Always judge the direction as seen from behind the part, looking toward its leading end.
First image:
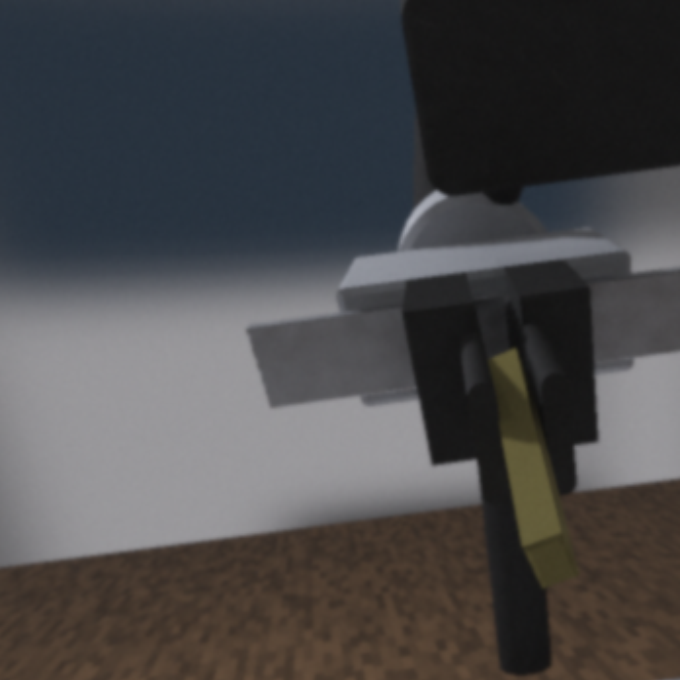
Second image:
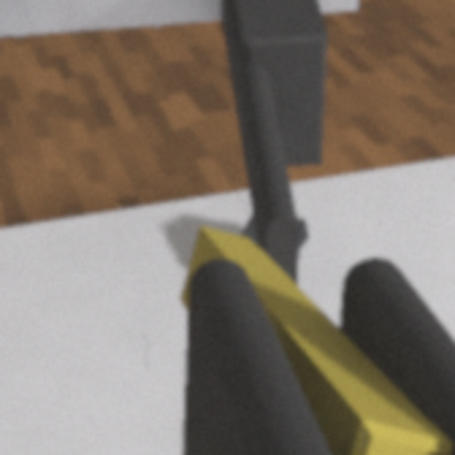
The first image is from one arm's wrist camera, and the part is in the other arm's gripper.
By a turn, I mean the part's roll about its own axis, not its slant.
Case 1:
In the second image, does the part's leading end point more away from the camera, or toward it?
away
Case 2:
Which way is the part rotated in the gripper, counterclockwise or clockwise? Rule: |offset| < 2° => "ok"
clockwise
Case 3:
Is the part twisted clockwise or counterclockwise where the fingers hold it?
clockwise
